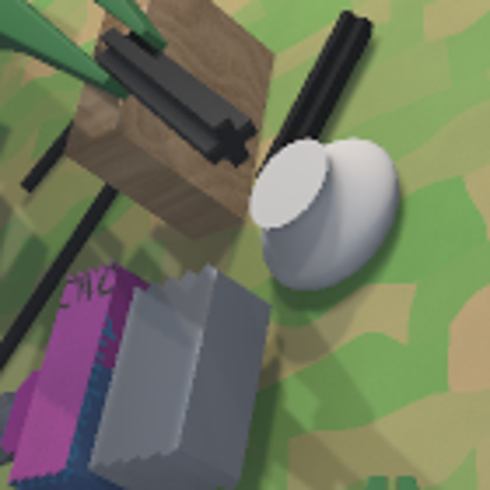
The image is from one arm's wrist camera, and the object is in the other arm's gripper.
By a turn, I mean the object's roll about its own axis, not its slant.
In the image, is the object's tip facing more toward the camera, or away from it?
toward
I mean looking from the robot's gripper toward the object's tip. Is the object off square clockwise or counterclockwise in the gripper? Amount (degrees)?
19.8 degrees counterclockwise
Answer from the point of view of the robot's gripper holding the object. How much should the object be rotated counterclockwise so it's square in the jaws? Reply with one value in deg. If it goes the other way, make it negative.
-19.8
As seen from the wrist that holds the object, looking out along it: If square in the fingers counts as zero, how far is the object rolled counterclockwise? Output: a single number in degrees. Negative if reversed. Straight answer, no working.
19.8
